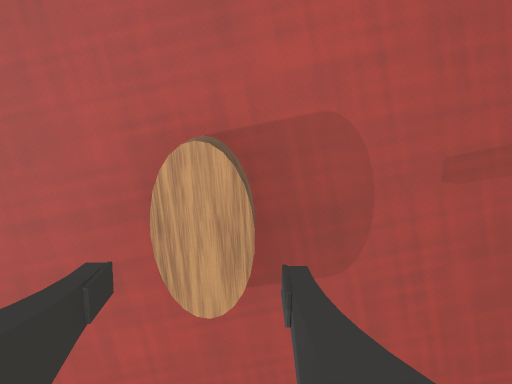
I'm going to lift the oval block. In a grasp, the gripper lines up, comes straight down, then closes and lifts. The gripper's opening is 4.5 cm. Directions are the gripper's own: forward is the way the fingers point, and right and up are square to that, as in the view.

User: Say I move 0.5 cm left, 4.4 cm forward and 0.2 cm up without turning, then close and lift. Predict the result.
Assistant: It's held firmly, and lifts cleanly.

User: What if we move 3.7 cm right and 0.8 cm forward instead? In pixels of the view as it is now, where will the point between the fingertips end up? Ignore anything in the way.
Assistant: (330, 270)

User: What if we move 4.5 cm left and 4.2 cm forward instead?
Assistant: (89, 229)

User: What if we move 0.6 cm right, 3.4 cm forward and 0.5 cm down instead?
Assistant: (228, 252)

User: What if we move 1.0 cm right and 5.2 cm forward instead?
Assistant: (241, 224)

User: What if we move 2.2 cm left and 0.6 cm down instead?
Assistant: (118, 296)
